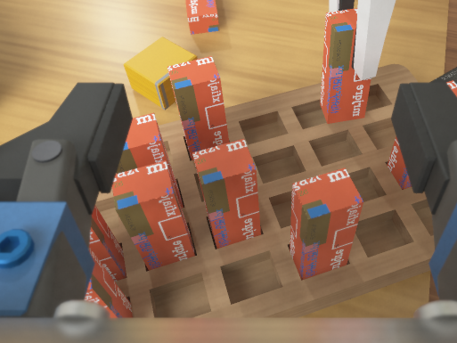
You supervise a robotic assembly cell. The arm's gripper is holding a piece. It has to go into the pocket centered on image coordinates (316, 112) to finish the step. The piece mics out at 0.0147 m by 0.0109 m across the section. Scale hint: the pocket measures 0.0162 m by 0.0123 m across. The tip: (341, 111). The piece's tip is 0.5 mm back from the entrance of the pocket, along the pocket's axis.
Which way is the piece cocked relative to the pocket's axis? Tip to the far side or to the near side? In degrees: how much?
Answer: 2.1° to the near side
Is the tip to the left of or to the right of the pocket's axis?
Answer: Right
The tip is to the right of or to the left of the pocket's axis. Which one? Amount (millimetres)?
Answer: 10 mm right
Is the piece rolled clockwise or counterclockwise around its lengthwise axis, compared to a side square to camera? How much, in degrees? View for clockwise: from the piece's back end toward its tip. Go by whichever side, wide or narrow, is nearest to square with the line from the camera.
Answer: 21.1° counterclockwise
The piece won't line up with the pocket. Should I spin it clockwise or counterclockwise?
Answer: Spin it 8.4° counterclockwise.
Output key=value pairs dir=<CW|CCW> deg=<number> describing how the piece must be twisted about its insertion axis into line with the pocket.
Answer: dir=CCW deg=8.4
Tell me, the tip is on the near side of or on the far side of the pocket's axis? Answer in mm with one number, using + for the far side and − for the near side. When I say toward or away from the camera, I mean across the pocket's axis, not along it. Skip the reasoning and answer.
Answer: 2
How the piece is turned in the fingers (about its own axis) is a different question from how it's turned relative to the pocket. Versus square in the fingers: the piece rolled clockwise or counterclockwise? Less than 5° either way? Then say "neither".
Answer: Clockwise
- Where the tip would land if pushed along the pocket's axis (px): (341, 111)
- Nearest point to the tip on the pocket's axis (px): (316, 112)
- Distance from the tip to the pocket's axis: 10 mm
